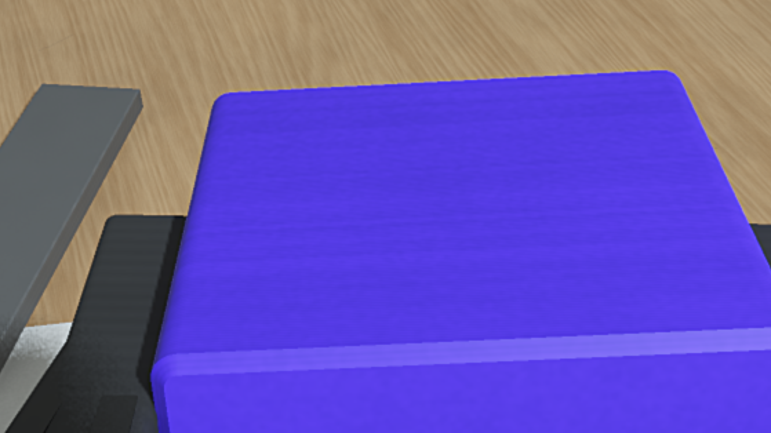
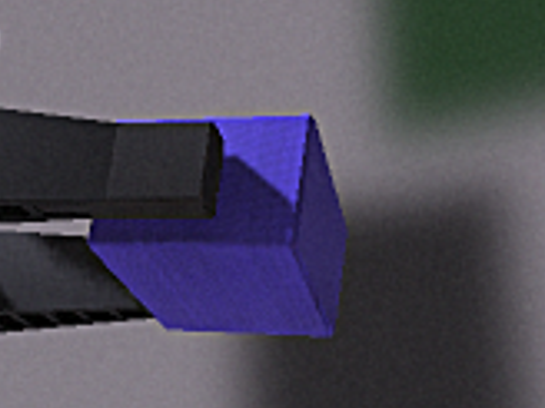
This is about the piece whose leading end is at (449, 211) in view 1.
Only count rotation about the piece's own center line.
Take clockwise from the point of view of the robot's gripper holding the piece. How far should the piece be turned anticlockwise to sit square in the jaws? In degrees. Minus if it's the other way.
-4.1
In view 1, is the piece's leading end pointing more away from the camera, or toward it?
Away
